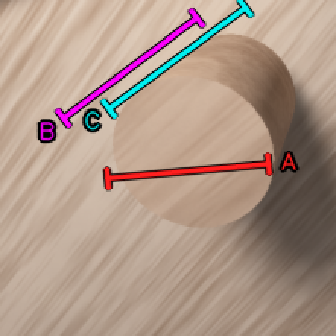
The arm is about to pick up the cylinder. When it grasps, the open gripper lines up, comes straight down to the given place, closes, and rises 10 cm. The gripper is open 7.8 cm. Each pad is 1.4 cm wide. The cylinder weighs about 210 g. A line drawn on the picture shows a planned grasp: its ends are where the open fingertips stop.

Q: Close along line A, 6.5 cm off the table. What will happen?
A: A finger hits the cylinder on the way in.
